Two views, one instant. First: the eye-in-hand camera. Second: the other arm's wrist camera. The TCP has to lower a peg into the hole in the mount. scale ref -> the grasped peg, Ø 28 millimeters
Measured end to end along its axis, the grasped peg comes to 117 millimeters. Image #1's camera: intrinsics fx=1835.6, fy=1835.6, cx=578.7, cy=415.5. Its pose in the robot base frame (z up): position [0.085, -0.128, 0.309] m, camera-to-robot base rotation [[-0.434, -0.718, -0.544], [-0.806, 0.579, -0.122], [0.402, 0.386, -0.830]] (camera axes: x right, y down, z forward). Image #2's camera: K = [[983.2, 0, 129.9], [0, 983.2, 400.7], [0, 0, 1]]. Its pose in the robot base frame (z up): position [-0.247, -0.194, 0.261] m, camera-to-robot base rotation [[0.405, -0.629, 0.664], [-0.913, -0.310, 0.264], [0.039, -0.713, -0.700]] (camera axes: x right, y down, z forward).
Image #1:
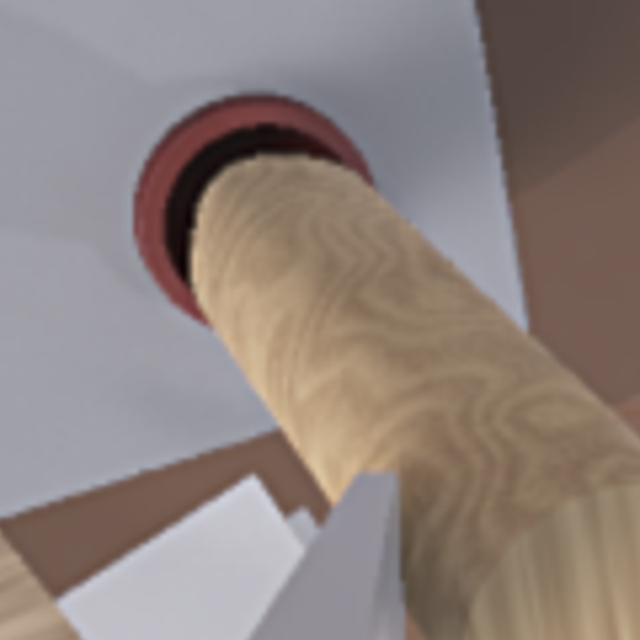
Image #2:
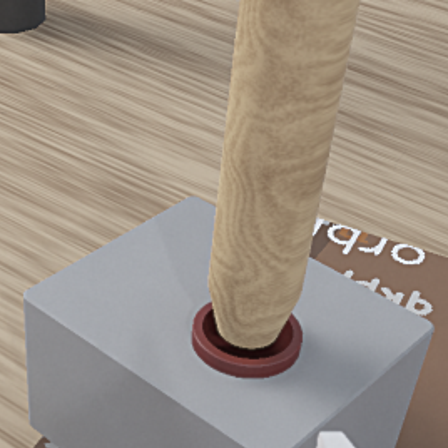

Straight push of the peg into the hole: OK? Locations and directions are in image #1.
Yes. It's lined up and straight, so slide it straight in.

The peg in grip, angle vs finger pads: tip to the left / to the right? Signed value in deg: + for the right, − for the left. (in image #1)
-24

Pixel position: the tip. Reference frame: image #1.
(263, 222)

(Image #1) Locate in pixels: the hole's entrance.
(262, 221)

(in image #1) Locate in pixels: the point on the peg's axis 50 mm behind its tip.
(373, 350)

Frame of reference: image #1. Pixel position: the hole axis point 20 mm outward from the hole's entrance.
(301, 267)

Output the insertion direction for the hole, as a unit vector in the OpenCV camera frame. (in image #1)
[-0.40, -0.39, 0.83]

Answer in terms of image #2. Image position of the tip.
(248, 328)

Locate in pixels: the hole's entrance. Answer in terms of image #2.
(247, 328)

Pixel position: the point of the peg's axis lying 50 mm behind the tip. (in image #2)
(269, 188)

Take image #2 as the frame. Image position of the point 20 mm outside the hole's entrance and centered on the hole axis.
(256, 276)

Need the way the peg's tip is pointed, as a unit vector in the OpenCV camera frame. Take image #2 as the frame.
[-0.03, 0.71, 0.70]

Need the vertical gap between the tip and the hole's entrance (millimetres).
0.2 mm

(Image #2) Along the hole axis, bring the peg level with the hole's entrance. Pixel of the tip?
(247, 328)

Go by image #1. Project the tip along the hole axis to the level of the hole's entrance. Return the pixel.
(262, 221)
